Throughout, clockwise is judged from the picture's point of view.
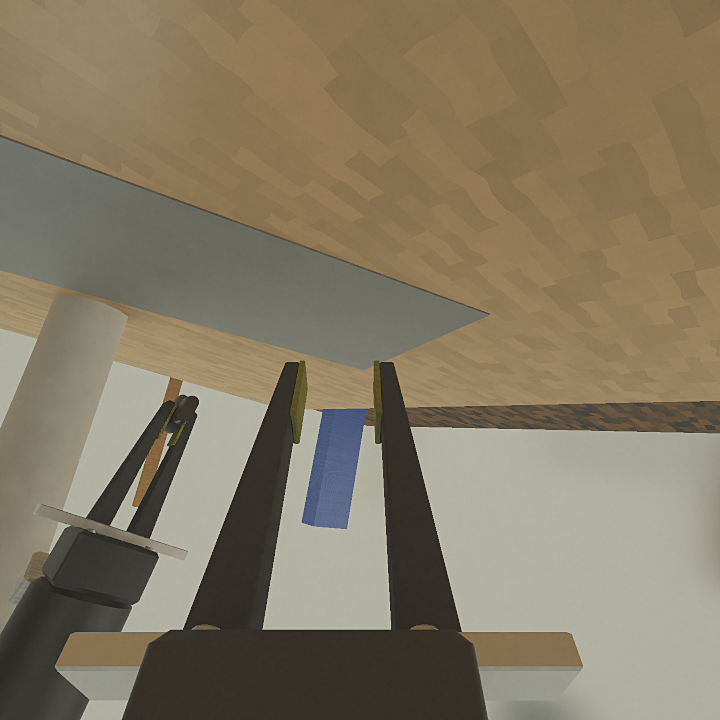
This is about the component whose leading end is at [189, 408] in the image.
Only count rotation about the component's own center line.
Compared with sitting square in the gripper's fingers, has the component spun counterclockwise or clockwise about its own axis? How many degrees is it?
3° clockwise
